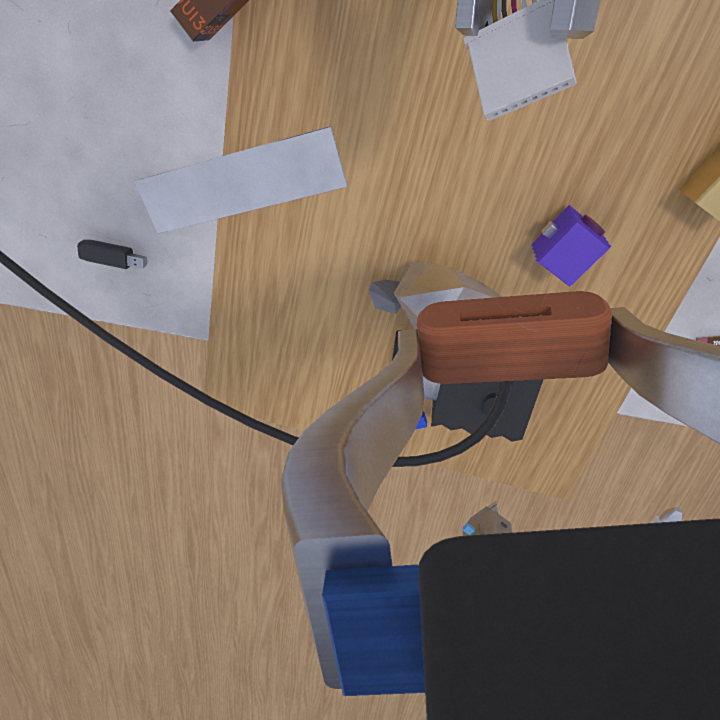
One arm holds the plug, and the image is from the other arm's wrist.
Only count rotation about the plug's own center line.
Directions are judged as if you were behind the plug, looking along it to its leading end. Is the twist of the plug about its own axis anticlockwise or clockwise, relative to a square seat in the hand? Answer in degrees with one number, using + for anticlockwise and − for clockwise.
11

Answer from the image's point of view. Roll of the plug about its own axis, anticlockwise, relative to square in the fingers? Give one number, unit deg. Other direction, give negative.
-11

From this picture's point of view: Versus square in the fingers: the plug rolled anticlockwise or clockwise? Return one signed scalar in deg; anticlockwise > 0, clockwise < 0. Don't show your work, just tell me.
-11
